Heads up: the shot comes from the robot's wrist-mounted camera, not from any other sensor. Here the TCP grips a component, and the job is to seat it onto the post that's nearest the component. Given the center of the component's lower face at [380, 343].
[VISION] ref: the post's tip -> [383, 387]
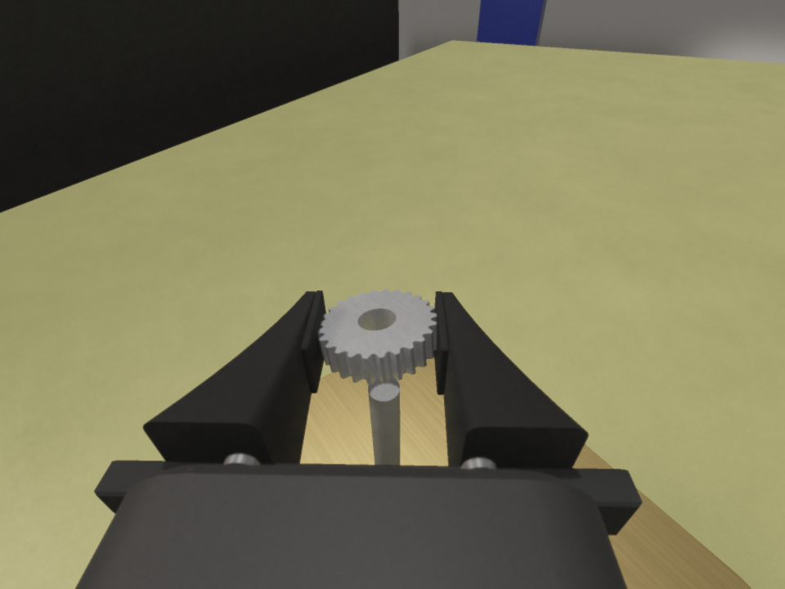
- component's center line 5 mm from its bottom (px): [378, 327]
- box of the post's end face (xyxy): [367, 374, 399, 401]
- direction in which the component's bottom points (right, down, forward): [0.10, 0.85, 0.51]
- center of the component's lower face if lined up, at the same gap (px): [381, 345]
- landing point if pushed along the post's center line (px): [382, 385]
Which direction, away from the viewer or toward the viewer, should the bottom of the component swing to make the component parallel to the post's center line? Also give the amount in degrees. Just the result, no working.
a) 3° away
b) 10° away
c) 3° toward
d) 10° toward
b
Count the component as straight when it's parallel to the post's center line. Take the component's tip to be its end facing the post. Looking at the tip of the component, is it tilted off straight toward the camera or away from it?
Toward
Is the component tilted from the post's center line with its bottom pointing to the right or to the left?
right
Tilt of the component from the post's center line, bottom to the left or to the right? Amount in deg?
right, 4°
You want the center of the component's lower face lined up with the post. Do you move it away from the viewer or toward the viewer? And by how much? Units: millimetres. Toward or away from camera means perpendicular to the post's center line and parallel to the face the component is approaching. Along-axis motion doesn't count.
toward, 0.6 mm
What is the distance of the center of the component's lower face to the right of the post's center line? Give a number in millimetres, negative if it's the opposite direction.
-0.3
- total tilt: 11°
